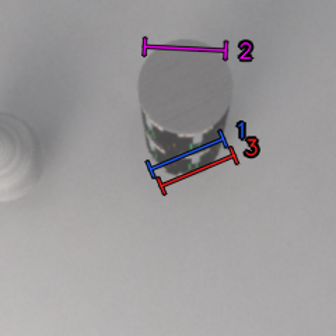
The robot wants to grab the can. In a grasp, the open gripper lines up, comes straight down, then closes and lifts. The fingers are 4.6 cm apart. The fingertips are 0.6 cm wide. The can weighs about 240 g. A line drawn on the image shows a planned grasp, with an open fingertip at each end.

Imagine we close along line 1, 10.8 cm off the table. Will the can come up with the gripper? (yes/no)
no
